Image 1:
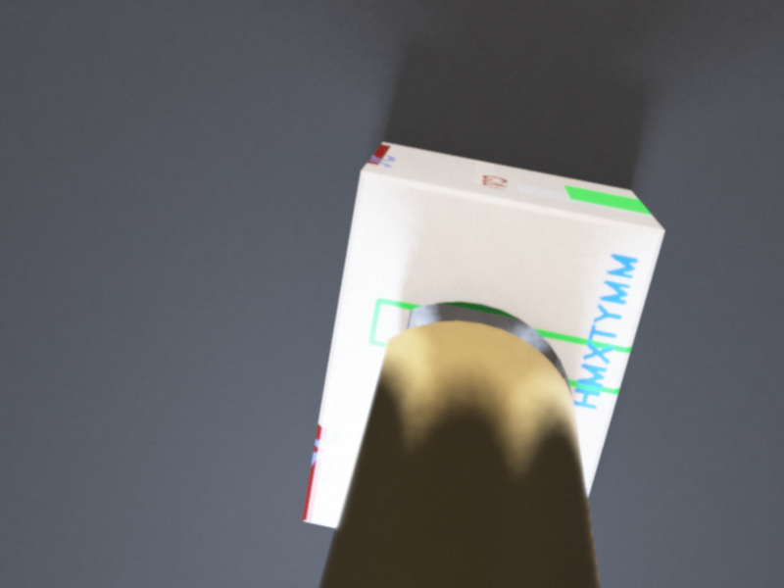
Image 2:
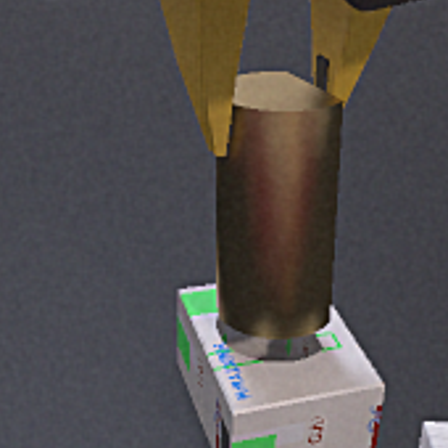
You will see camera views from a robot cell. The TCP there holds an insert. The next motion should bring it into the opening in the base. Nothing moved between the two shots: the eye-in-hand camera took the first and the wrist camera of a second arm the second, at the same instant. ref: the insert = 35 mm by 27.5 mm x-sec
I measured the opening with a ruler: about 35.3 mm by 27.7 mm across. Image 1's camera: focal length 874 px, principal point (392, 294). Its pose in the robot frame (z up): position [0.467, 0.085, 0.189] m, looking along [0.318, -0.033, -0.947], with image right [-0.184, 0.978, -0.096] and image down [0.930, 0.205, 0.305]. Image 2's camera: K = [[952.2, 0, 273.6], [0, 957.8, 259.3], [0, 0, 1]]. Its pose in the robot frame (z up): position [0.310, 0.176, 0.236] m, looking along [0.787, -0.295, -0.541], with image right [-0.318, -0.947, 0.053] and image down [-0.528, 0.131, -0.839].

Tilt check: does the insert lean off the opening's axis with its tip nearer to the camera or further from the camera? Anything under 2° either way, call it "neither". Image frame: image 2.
nearer
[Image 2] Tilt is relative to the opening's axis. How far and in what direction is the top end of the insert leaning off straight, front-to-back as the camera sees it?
5.7° away from the camera
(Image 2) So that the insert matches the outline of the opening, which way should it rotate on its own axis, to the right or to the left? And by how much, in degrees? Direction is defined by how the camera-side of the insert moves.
left, 10.8°
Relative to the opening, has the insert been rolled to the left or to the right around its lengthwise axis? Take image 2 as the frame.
right
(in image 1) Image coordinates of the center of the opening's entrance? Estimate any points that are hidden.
(457, 409)
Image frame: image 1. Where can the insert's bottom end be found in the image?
(456, 427)
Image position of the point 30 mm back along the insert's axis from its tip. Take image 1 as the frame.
(443, 565)
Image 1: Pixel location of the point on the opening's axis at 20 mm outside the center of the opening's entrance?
(453, 473)
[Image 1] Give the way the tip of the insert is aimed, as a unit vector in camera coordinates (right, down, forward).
[0.12, -0.40, 0.91]
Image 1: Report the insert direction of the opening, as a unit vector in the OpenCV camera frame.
[0.10, -0.31, 0.95]
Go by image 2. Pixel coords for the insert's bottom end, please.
(275, 307)
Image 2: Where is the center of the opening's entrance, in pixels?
(275, 325)
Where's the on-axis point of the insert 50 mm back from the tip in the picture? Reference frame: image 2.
(280, 147)
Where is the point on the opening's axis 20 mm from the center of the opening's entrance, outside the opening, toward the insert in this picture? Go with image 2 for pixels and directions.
(278, 269)
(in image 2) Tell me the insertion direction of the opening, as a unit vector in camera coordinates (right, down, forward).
[-0.05, 0.84, 0.54]
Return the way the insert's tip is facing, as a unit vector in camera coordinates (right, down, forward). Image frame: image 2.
[-0.02, 0.89, 0.45]
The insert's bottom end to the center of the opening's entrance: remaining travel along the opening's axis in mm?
6 mm
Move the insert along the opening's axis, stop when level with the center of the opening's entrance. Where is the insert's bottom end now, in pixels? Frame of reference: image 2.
(274, 325)
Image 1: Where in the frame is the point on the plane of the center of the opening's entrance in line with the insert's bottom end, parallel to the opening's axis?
(457, 409)
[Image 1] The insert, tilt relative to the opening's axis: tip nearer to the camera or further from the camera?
nearer
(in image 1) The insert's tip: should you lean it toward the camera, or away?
away
